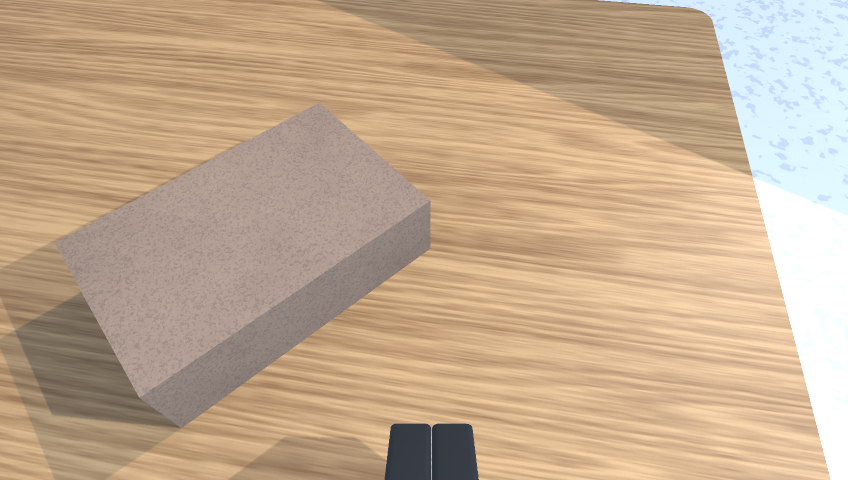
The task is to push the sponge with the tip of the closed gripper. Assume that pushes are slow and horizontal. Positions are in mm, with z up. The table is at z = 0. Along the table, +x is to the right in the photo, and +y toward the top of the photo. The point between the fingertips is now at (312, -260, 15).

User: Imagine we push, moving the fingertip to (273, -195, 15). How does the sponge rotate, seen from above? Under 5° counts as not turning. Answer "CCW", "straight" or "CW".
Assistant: CCW

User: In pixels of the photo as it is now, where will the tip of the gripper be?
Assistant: (306, 238)

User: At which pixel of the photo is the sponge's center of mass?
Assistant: (258, 245)

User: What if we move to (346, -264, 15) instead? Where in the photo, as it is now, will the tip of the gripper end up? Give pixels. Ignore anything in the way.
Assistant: (576, 475)
